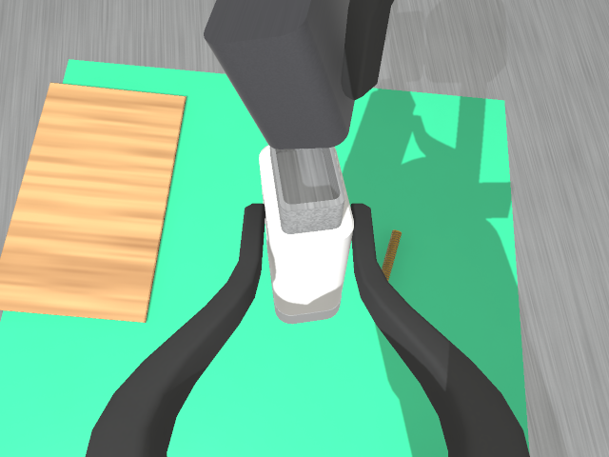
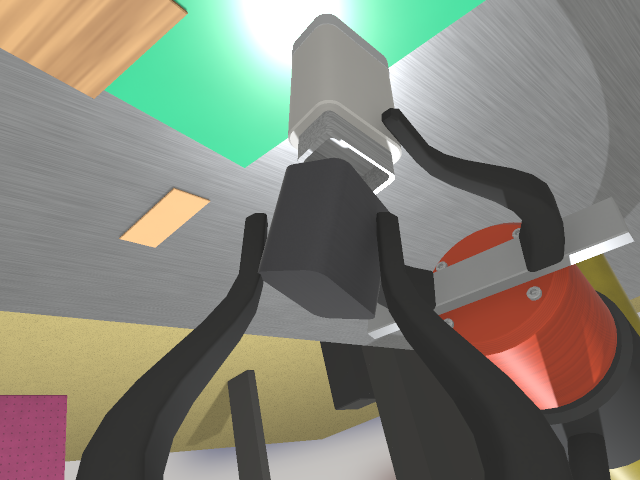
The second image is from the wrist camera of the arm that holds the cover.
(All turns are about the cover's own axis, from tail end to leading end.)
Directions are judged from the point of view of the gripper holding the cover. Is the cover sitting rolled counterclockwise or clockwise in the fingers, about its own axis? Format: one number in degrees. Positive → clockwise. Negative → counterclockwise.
-30.3
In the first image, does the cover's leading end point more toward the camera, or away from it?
away
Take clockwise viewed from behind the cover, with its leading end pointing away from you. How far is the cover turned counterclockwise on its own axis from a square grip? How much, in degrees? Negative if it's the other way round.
30.3
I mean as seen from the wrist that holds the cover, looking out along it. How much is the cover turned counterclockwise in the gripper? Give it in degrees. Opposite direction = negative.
30.3
